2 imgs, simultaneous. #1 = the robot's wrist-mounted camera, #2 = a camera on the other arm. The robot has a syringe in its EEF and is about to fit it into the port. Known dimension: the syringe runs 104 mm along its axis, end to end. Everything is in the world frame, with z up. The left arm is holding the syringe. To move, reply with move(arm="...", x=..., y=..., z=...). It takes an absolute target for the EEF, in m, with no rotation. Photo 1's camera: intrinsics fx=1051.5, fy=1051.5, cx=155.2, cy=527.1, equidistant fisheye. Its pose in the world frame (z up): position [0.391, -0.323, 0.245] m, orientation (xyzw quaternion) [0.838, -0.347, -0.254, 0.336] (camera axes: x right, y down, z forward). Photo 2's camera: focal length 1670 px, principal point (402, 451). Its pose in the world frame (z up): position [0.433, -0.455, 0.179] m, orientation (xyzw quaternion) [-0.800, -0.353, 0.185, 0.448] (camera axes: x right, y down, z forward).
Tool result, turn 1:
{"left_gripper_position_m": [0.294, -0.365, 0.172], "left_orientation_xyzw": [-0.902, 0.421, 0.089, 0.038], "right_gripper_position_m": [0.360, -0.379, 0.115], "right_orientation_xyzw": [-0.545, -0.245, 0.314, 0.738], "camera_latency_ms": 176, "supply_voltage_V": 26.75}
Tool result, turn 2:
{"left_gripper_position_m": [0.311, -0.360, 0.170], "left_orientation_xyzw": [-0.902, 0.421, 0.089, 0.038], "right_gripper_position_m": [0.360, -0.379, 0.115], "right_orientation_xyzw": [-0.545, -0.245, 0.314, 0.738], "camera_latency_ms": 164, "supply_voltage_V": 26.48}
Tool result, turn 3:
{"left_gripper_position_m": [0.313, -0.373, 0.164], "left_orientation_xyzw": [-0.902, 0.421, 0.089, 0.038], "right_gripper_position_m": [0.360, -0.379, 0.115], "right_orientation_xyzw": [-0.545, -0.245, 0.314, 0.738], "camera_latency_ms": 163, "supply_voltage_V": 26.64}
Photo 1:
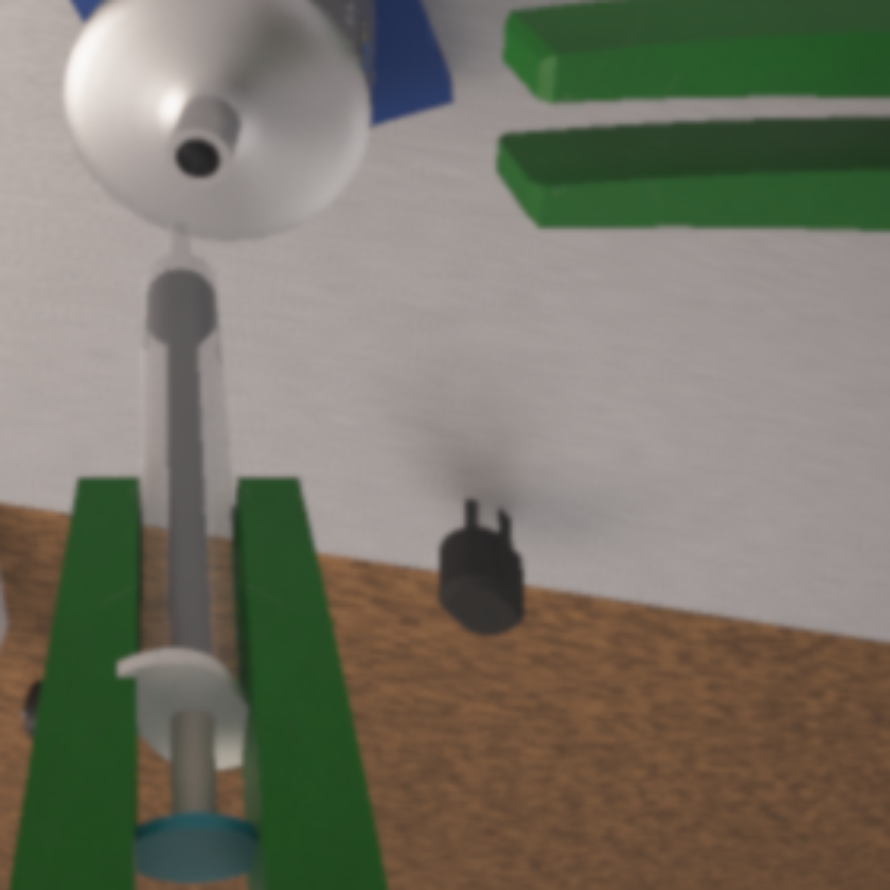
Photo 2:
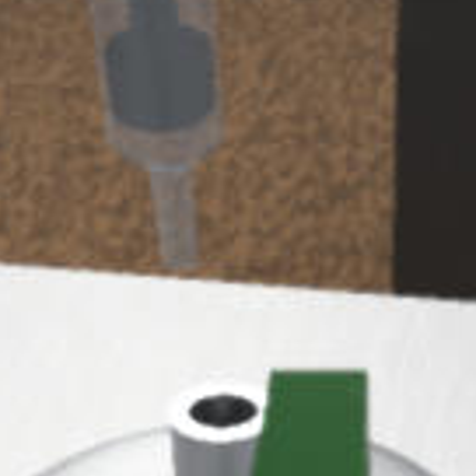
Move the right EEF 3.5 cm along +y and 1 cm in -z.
move(arm="right", x=0.360, y=-0.344, z=0.105)
